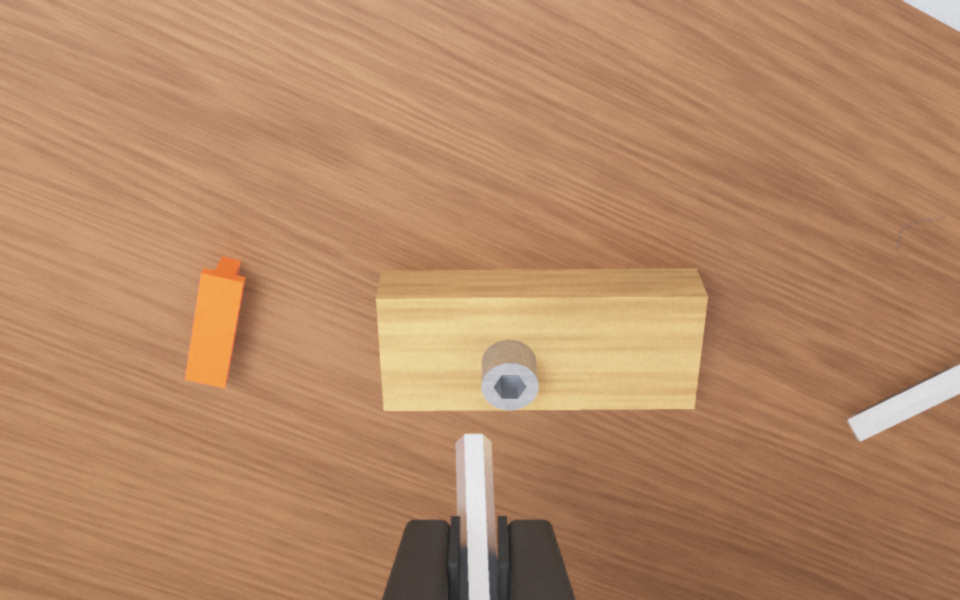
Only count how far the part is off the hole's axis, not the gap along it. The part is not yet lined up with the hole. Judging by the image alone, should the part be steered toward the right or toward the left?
Toward the right
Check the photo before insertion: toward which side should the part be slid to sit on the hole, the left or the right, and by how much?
The right, 6.6 mm
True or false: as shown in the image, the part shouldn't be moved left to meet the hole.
True
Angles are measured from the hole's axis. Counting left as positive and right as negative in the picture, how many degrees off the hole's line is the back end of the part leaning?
-2°
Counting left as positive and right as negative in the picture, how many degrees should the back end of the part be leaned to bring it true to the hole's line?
2°
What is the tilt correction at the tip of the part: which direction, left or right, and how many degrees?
Right, 2°
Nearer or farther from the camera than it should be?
nearer
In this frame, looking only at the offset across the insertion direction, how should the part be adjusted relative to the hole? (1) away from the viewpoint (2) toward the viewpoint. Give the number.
1
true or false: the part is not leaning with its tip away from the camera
true
